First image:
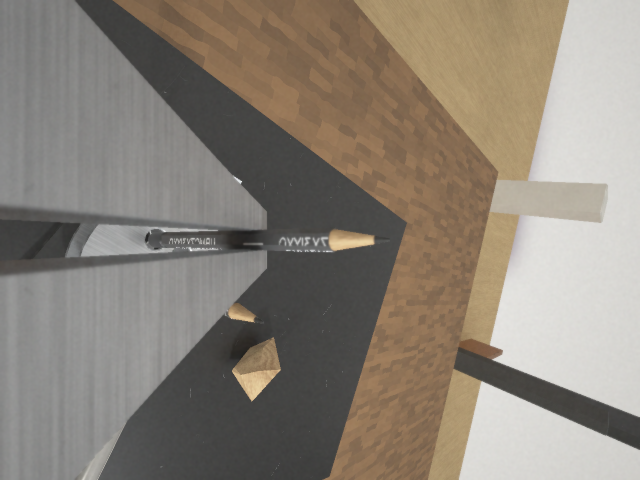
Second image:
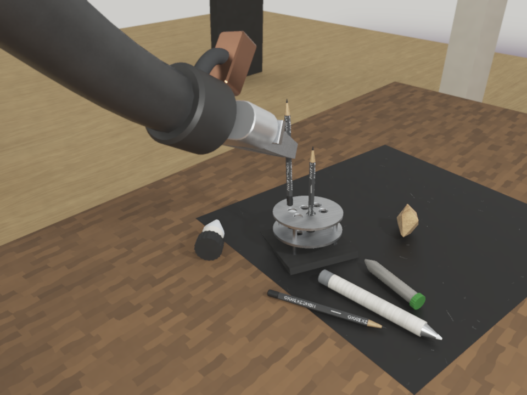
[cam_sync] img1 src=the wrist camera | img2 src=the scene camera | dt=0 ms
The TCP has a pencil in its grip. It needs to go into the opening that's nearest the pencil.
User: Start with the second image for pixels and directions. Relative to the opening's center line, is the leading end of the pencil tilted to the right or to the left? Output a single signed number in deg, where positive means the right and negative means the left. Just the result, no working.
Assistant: +2
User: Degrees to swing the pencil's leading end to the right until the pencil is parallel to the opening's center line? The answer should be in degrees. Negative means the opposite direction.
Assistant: -2
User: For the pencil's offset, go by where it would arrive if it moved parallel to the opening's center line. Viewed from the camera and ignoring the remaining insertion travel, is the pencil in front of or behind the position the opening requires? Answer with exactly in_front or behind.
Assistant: in_front
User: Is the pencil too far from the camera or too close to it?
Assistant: Too close to the camera, by 3.2 mm.
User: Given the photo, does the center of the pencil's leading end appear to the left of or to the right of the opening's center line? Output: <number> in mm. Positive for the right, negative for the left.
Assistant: -2.6
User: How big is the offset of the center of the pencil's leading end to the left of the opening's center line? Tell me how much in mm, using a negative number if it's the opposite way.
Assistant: +2.6
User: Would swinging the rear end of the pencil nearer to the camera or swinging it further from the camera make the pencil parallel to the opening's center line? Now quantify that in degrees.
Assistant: Nearer, 7°
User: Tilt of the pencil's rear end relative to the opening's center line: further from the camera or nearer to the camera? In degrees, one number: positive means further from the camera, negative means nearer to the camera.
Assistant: +7
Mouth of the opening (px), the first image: [156, 239]
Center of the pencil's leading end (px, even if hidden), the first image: [154, 239]
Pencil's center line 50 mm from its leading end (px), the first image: [221, 239]
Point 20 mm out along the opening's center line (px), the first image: [175, 243]
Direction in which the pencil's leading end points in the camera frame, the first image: [-0.81, 0.00, 0.58]
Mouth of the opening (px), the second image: [292, 210]
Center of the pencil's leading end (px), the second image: [290, 205]
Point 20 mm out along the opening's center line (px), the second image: [292, 194]
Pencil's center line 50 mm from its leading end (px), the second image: [288, 162]
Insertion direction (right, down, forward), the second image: [0.02, 0.90, 0.44]
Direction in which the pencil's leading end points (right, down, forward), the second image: [0.05, 0.95, 0.32]
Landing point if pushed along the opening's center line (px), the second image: [289, 211]
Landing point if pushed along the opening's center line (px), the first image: [148, 238]
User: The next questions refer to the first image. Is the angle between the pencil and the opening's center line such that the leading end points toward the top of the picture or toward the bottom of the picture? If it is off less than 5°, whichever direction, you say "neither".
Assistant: Down
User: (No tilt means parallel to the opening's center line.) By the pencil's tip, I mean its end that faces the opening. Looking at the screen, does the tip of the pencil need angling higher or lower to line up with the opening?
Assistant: Higher
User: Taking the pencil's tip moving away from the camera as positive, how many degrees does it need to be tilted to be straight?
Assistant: 4°
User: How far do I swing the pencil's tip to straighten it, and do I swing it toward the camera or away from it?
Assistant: 4°, away from the camera
